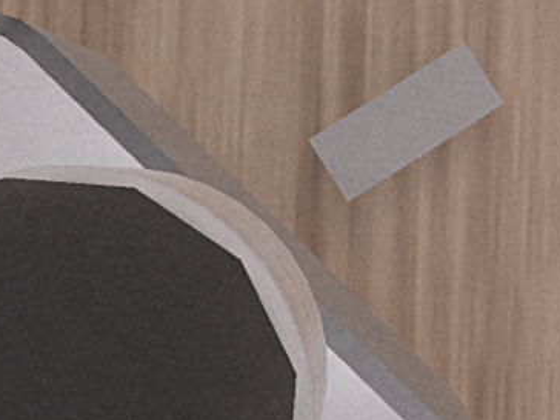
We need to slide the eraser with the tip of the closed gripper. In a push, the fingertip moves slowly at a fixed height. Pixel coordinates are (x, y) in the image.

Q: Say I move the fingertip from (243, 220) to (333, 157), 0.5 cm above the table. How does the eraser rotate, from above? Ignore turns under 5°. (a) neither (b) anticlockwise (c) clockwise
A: a
